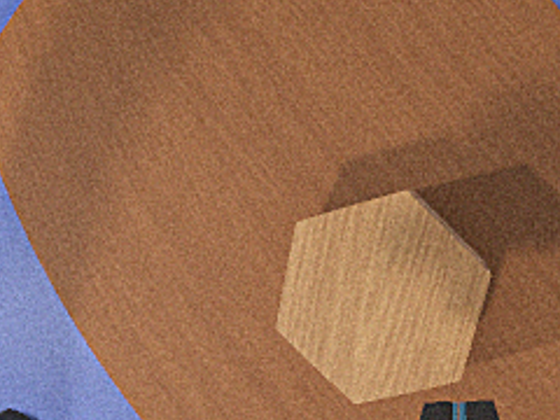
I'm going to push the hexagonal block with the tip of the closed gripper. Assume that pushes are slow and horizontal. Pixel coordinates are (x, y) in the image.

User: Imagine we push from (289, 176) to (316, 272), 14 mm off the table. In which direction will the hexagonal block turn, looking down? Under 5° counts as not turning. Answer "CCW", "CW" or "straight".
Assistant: CCW
